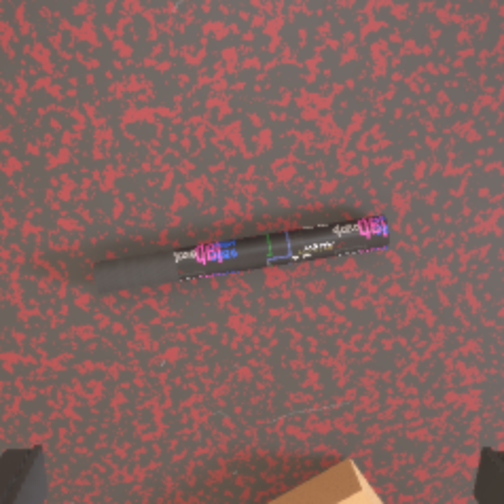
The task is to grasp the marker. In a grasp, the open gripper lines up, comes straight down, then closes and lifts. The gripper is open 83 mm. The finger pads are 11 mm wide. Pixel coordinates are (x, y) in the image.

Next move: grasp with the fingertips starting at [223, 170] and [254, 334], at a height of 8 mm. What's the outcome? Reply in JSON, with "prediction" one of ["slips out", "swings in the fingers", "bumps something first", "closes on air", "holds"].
{"prediction": "holds"}
